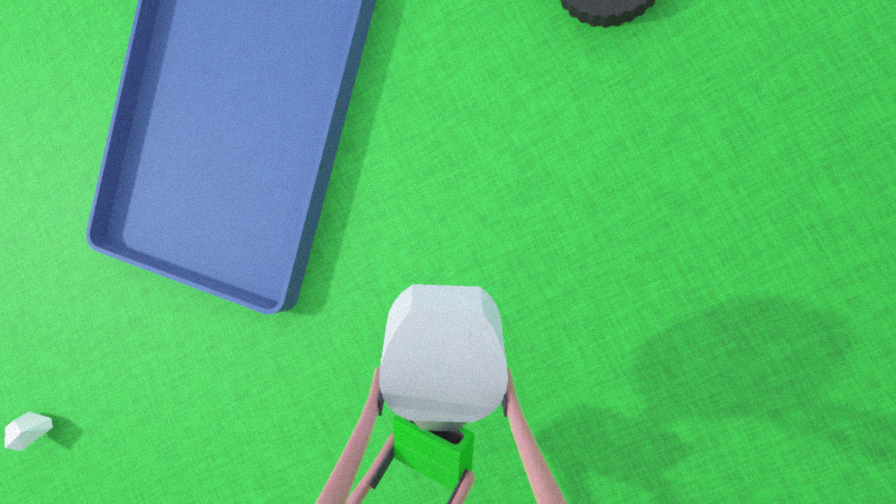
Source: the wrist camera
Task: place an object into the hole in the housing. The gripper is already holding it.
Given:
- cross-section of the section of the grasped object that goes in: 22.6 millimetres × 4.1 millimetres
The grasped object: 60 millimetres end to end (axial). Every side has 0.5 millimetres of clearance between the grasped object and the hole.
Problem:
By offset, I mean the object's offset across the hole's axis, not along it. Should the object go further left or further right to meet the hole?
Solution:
left

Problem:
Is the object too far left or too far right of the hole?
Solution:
right
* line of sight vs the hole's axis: 40 deg

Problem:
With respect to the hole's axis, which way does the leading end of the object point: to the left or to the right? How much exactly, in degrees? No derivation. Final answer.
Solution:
left, 1 deg
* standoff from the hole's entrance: 0 mm

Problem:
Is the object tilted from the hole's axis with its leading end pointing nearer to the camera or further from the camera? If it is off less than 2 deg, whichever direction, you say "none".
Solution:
none

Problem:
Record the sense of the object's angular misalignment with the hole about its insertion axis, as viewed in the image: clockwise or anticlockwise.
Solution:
anticlockwise

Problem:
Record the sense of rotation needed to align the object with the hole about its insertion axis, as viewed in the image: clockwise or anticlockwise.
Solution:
clockwise
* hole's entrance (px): (433, 425)
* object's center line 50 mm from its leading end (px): (445, 322)
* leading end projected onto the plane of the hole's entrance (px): (439, 428)
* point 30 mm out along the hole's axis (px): (433, 367)
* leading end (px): (439, 428)
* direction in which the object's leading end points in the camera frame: [-0.05, 0.85, 0.52]

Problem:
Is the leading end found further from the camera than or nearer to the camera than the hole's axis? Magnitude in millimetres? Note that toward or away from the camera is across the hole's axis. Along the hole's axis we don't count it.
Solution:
nearer, 1 mm

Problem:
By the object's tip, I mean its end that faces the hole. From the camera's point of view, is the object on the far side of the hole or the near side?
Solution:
The near side
